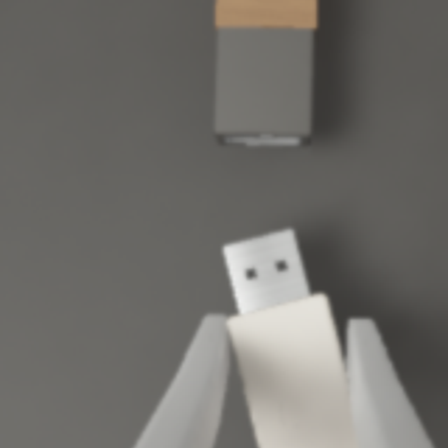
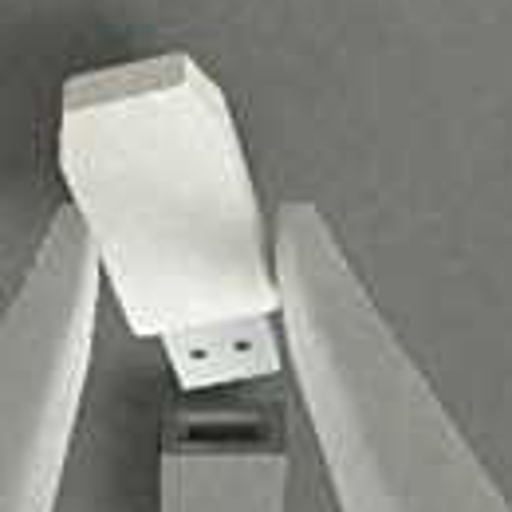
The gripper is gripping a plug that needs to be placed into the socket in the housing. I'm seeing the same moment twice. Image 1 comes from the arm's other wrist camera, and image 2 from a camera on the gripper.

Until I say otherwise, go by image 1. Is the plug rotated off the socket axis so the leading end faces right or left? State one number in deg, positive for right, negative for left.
-16
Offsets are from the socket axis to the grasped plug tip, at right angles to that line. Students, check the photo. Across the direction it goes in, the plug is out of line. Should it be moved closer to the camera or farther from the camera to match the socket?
Farther
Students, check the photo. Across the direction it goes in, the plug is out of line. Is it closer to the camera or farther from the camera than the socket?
Closer
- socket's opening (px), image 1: (262, 140)
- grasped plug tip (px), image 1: (258, 238)
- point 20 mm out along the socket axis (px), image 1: (259, 252)
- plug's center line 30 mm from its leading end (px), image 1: (303, 410)
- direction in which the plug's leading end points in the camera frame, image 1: [-0.25, -0.97, 0.05]
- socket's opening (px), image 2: (223, 429)
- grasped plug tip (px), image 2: (231, 366)
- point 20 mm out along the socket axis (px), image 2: (228, 325)
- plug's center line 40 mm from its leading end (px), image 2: (135, 113)
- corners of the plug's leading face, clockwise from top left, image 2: (183, 362), (278, 343), (280, 371), (183, 389)
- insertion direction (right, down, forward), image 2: [0.00, 0.73, 0.69]
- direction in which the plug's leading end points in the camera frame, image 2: [0.28, 0.70, 0.66]
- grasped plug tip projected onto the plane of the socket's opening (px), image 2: (225, 459)
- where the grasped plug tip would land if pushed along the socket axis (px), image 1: (260, 133)
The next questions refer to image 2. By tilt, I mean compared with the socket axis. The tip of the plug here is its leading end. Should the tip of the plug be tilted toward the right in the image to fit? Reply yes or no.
no
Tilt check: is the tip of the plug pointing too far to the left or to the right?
right
